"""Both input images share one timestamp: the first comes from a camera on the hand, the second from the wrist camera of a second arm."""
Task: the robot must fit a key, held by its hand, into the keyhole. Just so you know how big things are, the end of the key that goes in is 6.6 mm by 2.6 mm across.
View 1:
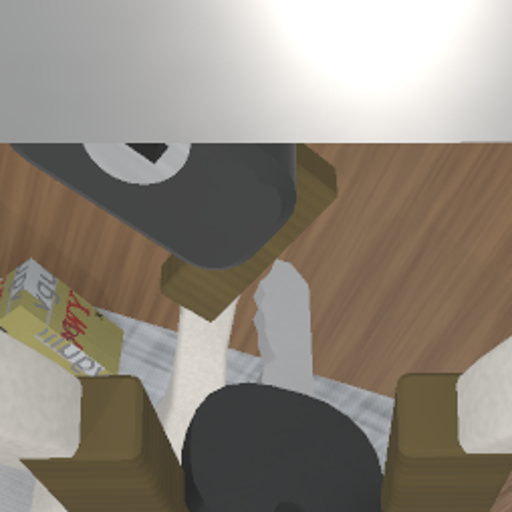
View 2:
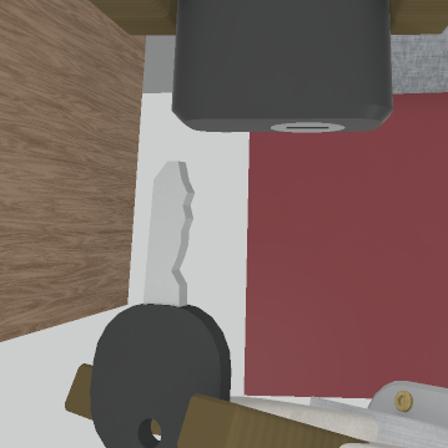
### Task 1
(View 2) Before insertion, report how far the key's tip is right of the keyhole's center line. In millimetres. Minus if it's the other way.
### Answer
-21.8
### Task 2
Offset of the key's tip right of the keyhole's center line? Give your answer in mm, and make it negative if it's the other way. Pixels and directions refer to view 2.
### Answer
-21.8
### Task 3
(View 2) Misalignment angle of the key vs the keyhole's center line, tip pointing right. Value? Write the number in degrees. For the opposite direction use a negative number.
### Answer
+1
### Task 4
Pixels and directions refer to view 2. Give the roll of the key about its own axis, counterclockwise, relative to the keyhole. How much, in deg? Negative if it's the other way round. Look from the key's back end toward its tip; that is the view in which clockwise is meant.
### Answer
+18
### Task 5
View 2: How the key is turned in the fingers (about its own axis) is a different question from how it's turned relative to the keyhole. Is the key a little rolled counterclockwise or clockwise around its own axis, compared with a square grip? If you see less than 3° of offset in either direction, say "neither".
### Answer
Clockwise
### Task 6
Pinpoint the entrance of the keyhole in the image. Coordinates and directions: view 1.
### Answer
(135, 137)
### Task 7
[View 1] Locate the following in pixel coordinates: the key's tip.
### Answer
(279, 268)
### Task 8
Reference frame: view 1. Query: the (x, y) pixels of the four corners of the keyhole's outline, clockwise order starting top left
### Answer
(116, 108), (169, 146), (154, 164), (101, 127)
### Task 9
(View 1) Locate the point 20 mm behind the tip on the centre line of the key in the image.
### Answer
(282, 385)
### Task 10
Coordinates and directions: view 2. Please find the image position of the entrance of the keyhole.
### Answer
(307, 127)
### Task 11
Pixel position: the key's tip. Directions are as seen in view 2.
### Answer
(176, 161)
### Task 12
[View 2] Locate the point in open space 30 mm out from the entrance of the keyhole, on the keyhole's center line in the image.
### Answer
(307, 317)
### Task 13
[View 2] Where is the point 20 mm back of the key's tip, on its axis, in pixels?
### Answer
(166, 288)
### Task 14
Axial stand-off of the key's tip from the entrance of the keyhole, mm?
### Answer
5.6 mm
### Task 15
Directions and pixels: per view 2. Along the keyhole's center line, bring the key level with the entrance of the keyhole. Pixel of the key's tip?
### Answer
(178, 128)
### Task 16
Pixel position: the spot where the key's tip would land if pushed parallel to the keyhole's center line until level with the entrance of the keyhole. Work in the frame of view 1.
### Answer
(280, 239)
